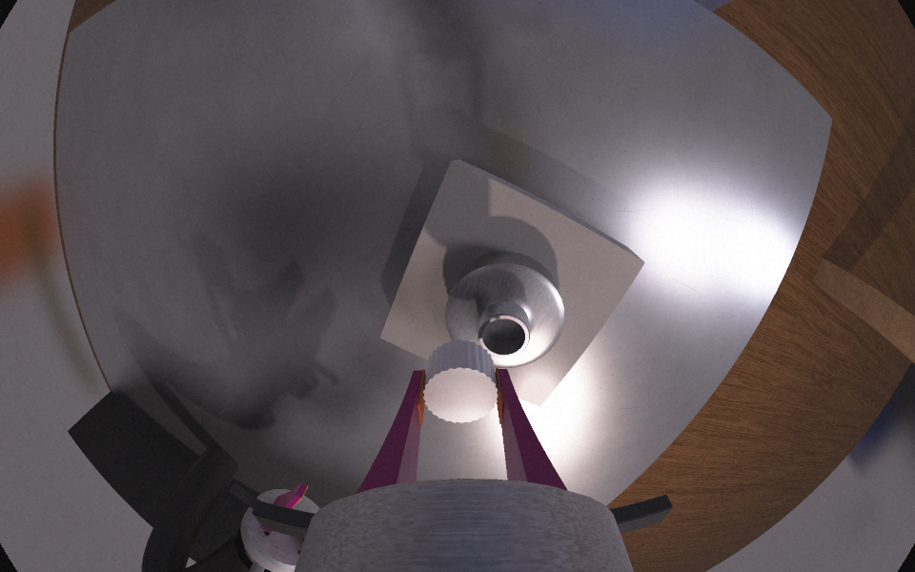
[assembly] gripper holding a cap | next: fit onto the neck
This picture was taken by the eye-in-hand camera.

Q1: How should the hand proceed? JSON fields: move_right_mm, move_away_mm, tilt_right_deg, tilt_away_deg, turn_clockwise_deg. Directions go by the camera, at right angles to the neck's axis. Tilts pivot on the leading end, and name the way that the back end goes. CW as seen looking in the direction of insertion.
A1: {"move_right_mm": 19.4, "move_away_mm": -9.6, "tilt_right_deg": -8, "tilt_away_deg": 2, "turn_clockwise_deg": 0}
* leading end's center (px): [460, 368]
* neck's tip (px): [503, 337]
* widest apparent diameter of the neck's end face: 50 px
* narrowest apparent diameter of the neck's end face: 42 px
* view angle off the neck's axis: 32°
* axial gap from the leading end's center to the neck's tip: 18.2 mm
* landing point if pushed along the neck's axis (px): [465, 347]
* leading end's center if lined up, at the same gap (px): [502, 358]
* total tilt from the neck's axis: 8°
